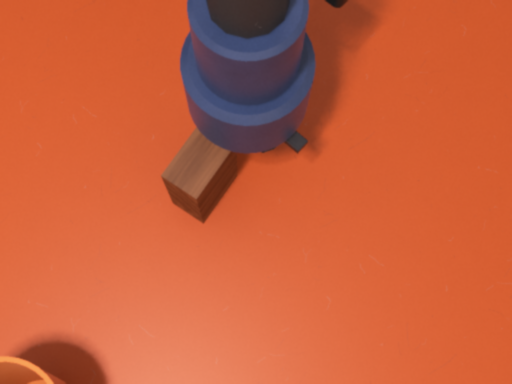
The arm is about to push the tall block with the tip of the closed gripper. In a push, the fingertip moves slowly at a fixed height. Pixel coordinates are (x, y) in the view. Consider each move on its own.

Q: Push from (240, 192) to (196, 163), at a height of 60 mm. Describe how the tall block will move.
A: It starts to tip over.

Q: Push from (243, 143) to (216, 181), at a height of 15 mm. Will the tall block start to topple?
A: No.
